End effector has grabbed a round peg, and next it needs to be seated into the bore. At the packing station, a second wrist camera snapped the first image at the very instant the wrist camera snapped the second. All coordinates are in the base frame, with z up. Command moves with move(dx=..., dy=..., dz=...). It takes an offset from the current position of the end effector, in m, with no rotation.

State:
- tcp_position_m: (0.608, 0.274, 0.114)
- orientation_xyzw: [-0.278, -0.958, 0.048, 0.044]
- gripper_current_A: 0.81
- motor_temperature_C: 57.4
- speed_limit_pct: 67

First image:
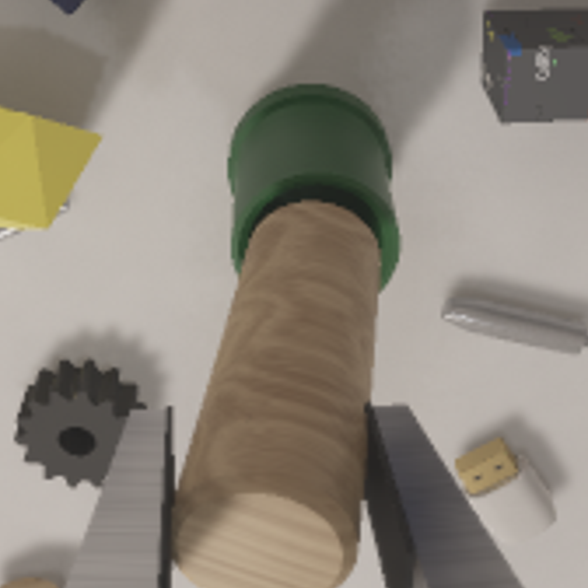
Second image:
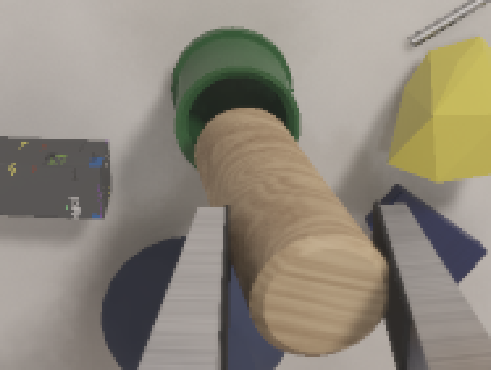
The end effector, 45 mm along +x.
move(dx=0.045, dy=0.000, dz=0.000)
